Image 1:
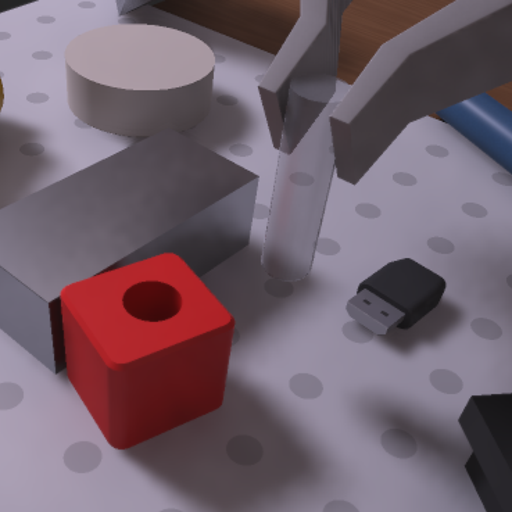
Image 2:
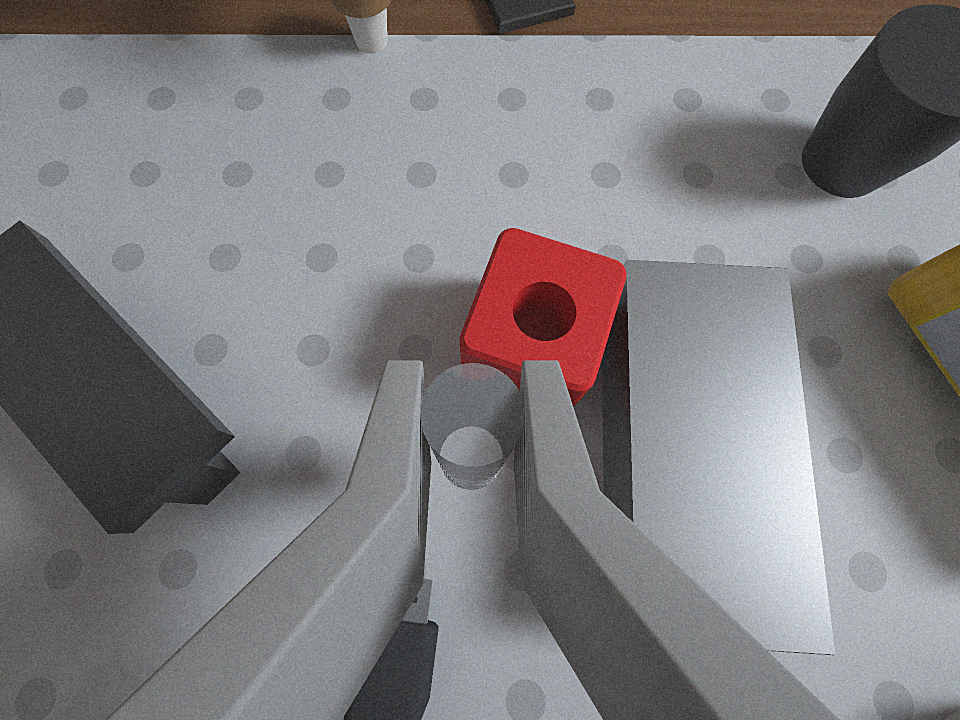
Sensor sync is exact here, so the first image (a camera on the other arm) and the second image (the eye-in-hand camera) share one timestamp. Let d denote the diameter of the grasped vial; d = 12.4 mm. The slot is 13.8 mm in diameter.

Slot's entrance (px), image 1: (152, 300)
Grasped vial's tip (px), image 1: (285, 266)
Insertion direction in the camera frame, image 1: [-0.06, 0.70, 0.71]
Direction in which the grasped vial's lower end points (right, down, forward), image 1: [-0.05, 0.70, 0.71]
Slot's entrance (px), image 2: (544, 310)
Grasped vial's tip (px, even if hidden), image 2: (471, 458)
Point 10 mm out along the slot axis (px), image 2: (550, 292)
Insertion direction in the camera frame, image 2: [0.00, 0.30, 0.96]
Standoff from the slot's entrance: 0 mm
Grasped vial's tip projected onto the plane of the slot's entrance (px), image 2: (471, 458)
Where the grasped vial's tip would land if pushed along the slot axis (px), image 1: (285, 267)
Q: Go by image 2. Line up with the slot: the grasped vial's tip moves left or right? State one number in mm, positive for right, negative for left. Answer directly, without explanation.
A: 16
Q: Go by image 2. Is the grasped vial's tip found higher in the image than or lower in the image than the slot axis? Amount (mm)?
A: 32 mm lower
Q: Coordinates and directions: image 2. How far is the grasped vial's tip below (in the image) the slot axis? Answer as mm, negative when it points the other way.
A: 32
